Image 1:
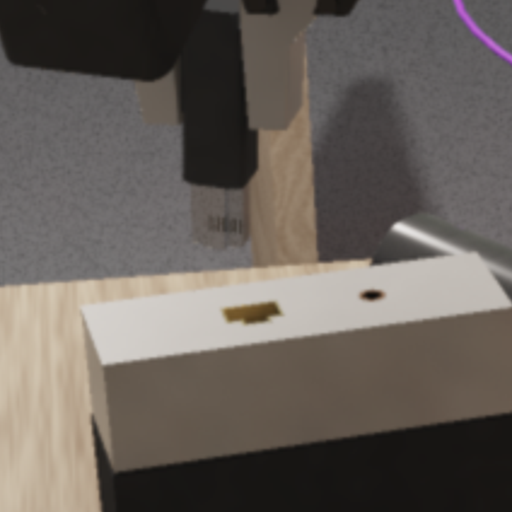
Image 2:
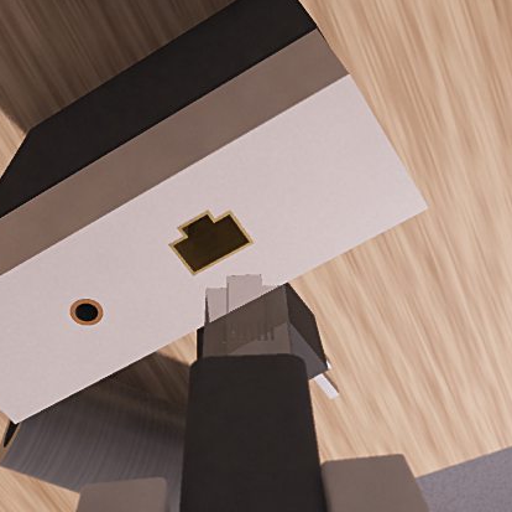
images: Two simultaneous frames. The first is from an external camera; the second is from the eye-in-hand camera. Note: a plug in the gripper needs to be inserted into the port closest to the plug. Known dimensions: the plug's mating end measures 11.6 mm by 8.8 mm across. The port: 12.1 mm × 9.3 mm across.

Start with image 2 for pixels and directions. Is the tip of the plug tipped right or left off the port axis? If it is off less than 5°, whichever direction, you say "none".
none

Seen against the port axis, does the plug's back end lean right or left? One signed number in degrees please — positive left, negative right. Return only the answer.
3

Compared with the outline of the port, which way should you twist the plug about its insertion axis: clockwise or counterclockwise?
Twist it counterclockwise.

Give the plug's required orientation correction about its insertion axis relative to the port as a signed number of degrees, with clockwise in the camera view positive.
-27°

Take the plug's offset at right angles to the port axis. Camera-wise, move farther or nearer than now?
Farther

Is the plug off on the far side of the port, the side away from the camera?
No

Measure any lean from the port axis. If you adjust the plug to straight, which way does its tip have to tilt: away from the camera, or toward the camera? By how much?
Away from the camera, 2 degrees

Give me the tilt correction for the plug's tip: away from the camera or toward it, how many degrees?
Away from the camera, 2°
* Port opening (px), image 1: (251, 312)
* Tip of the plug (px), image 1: (221, 239)
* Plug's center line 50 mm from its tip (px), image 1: (220, 21)
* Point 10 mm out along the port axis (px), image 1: (248, 271)
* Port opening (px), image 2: (211, 243)
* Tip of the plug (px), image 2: (246, 302)
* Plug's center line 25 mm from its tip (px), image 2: (253, 475)
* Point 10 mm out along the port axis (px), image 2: (213, 281)
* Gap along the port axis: 18.7 mm
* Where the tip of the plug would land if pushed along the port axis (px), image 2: (237, 227)
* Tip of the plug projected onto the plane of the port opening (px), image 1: (227, 315)

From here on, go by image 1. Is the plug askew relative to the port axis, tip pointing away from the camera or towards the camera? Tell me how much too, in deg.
Towards, 1°

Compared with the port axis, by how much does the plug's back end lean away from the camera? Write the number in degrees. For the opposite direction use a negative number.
1
